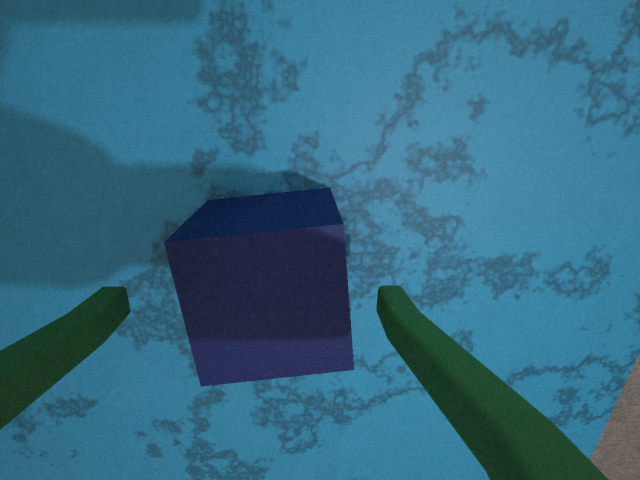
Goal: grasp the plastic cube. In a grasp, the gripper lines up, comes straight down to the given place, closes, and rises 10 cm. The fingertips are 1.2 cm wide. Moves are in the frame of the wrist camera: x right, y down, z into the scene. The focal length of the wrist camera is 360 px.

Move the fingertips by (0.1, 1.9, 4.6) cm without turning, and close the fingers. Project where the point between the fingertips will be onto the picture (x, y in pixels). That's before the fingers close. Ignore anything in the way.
(272, 321)

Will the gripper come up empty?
Yes.
